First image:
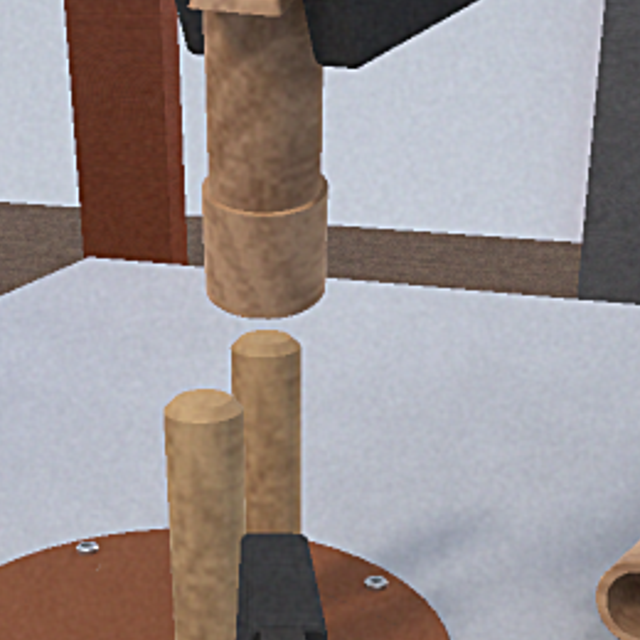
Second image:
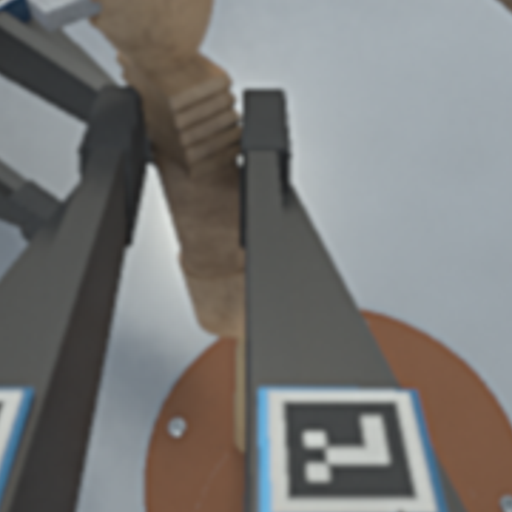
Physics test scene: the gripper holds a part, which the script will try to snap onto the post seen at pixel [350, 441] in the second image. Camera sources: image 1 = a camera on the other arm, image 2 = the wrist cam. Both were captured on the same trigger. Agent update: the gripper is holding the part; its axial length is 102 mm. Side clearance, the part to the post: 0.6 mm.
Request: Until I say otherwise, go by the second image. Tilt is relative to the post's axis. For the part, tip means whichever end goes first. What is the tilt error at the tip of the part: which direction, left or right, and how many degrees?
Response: Right, 13°
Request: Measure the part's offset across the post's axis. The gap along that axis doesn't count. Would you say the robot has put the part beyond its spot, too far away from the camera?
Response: Yes
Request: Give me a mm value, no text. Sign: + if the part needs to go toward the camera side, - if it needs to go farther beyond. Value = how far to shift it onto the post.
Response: 20.0
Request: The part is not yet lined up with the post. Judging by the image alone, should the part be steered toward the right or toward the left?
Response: Toward the right
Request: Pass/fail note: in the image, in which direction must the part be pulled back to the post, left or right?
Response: Right
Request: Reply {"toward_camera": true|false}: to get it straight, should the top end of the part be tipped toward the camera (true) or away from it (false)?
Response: {"toward_camera": true}
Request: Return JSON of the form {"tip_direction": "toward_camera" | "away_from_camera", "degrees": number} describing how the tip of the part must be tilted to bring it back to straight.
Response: {"tip_direction": "away_from_camera", "degrees": 9}
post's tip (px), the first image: x=265, y=336
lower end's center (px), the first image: x=265, y=288
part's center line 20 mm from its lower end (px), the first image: x=264, y=175
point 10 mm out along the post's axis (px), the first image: x=264, y=287
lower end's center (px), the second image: x=236, y=306
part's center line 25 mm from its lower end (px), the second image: x=214, y=226
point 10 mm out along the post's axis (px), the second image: x=355, y=420
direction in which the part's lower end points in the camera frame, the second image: [0.16, 0.83, 0.53]
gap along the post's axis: 19.1 mm
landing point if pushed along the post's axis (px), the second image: x=234, y=350
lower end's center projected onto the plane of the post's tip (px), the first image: x=267, y=397
